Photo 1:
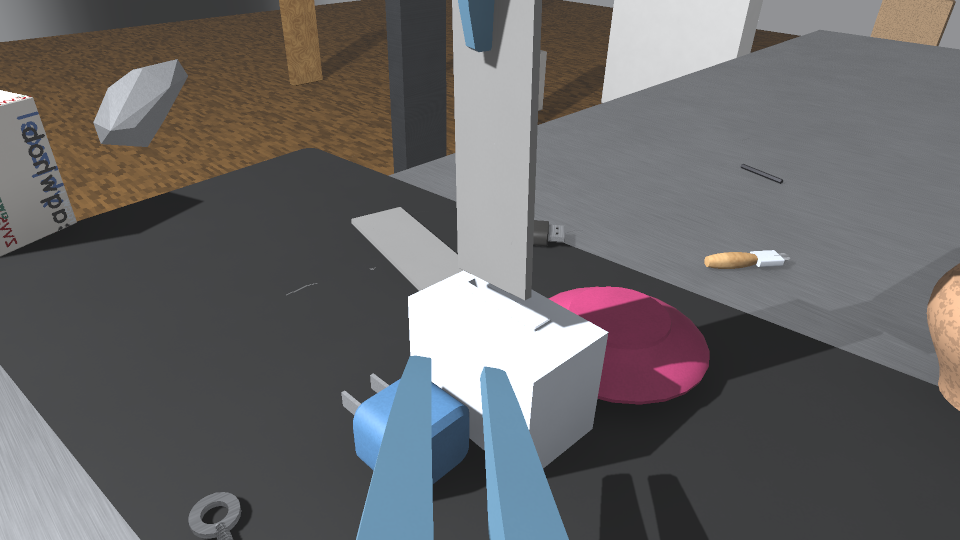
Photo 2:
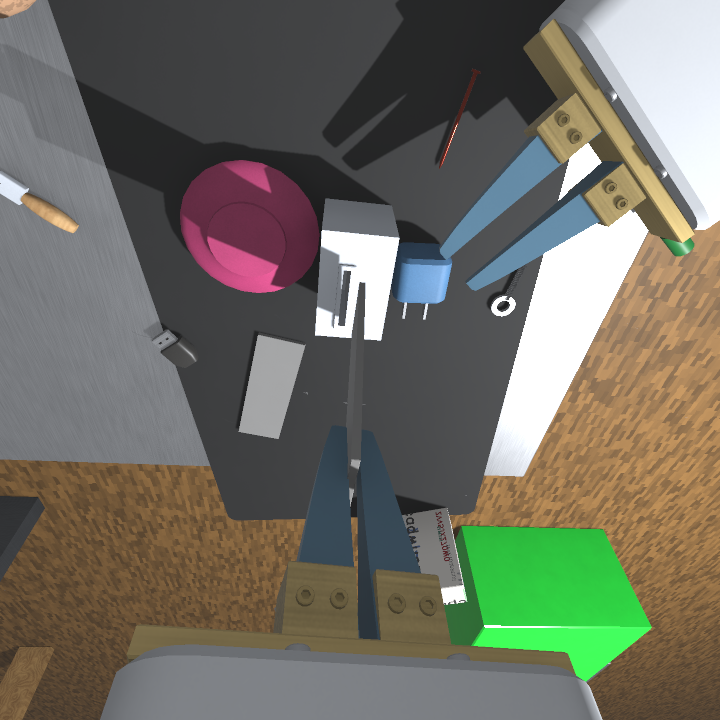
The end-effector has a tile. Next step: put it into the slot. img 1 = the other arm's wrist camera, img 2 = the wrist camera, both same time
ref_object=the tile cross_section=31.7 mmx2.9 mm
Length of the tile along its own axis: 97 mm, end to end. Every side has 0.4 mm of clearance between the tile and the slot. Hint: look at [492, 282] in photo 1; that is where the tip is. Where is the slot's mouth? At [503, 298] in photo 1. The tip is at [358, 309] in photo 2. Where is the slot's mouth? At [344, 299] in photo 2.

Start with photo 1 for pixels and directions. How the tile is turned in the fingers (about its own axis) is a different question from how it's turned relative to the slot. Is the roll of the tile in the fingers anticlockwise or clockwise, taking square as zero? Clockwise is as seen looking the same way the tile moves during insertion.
Anticlockwise
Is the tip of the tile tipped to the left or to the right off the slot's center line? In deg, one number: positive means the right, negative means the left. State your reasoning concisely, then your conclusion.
Tip at [492, 282]
50 mm back along its center line: [493, 132]
If it were straight, that would be at [499, 137]
The difference has a component of 5.7 px to the left
At about 3.42 px/mm, that's 5.7 / 3.42 = 1.7 mm
Its tail end leans asin(1.7 / 50) = 2° that way, so its tip points to the right
=> 2
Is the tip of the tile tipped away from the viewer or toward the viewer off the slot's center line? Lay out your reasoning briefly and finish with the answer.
If it were straight, the tile would be seen about 57° from end-on
It's seen about 62° from end-on
Its tail end leans 62 - 57 = 5° away from the viewer, so its tip points toward the viewer
=> Toward
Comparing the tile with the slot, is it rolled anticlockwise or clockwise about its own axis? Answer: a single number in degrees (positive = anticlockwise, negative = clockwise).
-1
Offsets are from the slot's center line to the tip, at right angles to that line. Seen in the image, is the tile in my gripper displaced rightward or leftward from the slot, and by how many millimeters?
Leftward, 3.8 mm
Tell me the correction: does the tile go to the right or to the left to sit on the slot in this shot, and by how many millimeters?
To the right, 3.8 millimeters
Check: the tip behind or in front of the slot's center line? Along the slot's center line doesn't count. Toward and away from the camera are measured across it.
In front
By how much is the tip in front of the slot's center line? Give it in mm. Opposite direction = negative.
5.8
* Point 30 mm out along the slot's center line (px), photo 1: [507, 222]
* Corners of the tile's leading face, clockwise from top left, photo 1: [458, 268], [464, 265], [531, 297], [524, 300]
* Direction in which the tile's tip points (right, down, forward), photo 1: [0.01, 0.90, 0.44]
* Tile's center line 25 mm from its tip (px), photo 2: [356, 342]
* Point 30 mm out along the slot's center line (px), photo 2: [344, 333]
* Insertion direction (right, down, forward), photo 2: [-0.02, -0.62, 0.79]
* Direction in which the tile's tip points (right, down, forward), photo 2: [0.03, -0.68, 0.73]
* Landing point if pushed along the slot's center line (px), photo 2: [357, 298]
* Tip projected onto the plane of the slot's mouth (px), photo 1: [491, 308]
